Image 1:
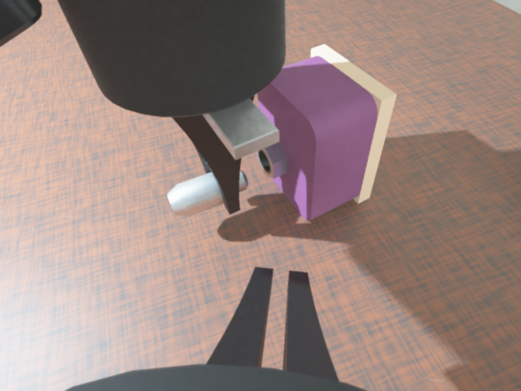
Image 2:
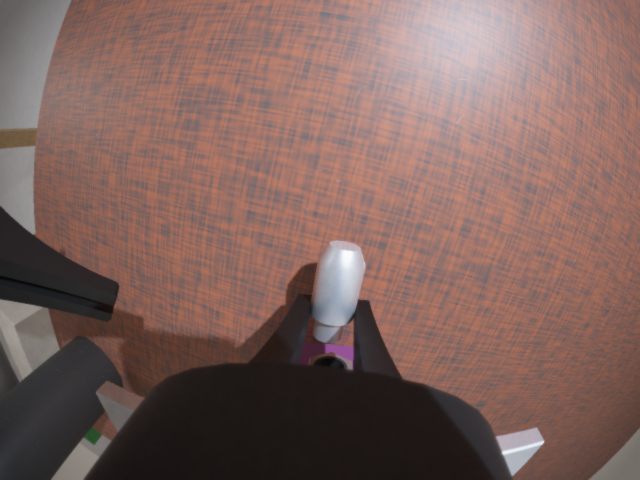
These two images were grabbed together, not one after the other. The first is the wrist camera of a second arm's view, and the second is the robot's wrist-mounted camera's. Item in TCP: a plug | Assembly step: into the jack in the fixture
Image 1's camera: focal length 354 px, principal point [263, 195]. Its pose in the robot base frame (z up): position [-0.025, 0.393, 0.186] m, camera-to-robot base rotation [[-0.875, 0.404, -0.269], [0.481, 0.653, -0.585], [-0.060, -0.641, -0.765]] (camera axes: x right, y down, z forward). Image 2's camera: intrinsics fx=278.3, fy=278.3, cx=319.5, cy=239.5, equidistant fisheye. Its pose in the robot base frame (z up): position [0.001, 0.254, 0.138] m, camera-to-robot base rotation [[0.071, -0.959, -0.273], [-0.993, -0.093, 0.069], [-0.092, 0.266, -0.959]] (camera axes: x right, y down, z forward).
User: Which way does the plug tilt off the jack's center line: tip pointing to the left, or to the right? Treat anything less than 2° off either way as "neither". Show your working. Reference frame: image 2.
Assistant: Tip at [326, 337]
30 mm back along its center line: [338, 281]
If it were straight, that would be at [331, 281]
The difference has a component of 6.1 px to the right
At about 2.33 px/mm, that's 6.1 / 2.33 = 2.6 mm
Its tail end leans asin(2.6 / 30) = 5° that way, so its tip points to the left
Answer: left

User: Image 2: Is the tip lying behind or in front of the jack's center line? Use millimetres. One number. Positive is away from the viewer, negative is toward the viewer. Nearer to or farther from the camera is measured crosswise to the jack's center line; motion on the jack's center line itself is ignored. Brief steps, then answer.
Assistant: Image 2: tip at [326, 337], jack at [330, 366]
Image 1: tip at [245, 178], jack at [264, 161]
Let g be the gap along the axis, d the offset away from image 2's camera, and s the offset to the right in image 2
s ≈ -3.5 mm
In image 2 it looks 13.7 mm out along the axis: 0.75 g + 0.66 d + 0.01 s = 13.7
In image 1 it looks 4.8 mm across the axis (down is positive): 0.68 d - 0.74 s = 4.8
Solving: g = 15.5 mm, d = 3.2 mm
Answer: 3.2

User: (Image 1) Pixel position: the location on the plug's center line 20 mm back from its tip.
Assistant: [214, 189]

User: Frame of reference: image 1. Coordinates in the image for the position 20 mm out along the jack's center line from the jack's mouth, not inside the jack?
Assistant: [235, 173]

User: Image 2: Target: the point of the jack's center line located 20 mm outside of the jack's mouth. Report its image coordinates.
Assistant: [334, 334]

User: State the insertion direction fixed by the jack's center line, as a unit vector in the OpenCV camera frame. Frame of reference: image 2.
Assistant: [-0.07, 0.96, 0.27]

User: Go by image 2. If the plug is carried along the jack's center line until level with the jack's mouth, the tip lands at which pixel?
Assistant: [323, 361]

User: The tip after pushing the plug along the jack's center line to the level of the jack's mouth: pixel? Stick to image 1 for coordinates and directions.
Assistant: [267, 168]
